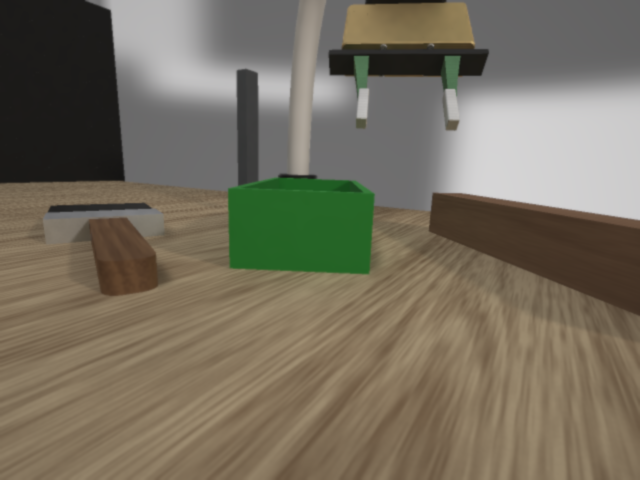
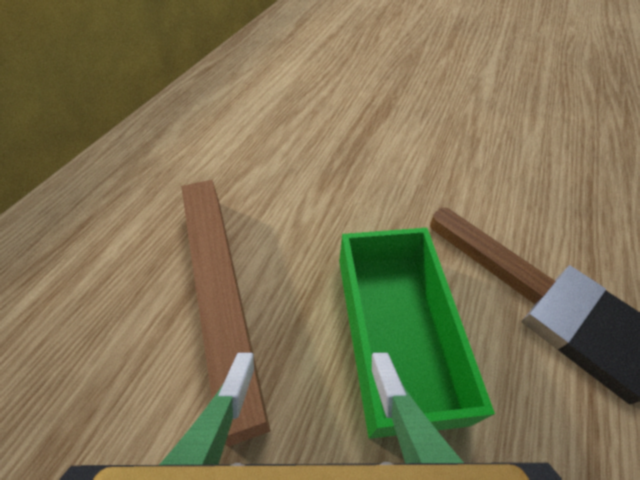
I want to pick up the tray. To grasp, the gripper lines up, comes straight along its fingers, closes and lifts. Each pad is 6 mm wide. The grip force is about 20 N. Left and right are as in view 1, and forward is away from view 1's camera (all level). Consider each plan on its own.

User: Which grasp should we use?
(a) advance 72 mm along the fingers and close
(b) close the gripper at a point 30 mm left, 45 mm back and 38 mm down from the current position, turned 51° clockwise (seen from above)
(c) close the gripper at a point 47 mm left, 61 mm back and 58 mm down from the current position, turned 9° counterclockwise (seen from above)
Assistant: (c)
